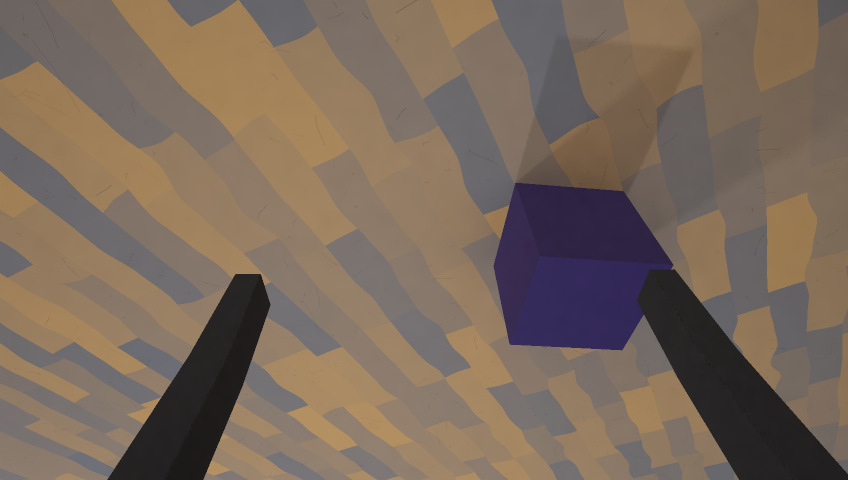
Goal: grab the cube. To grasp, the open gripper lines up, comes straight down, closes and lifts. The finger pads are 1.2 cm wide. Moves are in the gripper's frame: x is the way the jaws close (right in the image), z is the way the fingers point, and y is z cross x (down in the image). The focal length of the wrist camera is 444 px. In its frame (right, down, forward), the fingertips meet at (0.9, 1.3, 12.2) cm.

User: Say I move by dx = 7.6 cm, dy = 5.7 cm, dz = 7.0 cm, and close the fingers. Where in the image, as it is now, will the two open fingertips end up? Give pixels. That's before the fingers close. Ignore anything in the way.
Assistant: (490, 267) and (705, 265)

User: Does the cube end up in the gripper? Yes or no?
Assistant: Yes
